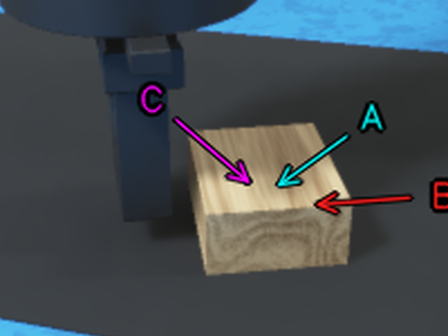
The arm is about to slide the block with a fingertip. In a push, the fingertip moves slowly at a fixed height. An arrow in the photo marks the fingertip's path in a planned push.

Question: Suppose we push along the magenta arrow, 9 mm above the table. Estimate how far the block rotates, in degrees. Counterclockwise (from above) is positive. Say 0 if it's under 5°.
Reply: 0
